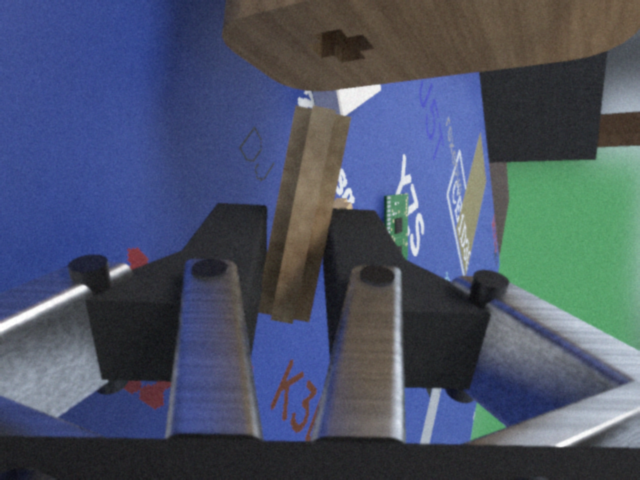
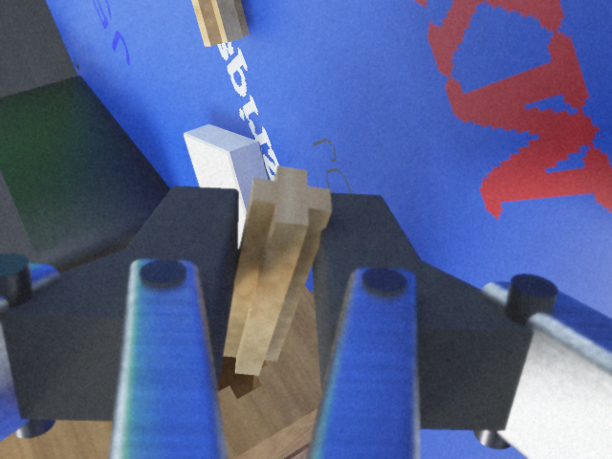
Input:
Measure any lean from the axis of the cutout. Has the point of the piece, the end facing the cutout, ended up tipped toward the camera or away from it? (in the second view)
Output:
Toward the camera
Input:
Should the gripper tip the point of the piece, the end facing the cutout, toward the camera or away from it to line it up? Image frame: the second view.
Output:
Away from it
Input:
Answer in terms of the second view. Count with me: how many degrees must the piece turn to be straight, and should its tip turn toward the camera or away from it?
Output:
8 degrees, away from the camera.
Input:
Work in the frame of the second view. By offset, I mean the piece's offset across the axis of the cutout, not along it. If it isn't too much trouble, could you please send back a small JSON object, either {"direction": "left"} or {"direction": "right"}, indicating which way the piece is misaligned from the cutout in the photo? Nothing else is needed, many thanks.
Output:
{"direction": "right"}
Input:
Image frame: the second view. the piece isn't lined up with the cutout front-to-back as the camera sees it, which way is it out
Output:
forward, toward the camera
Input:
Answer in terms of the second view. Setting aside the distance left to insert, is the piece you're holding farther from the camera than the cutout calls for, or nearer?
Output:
Nearer
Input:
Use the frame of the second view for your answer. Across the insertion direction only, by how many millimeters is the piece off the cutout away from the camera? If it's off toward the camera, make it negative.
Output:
-1.5 mm
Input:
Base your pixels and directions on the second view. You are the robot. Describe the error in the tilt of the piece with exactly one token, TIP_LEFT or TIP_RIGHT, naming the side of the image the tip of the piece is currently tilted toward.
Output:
TIP_LEFT
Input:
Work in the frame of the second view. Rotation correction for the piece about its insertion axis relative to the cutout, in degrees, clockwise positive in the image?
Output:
-33
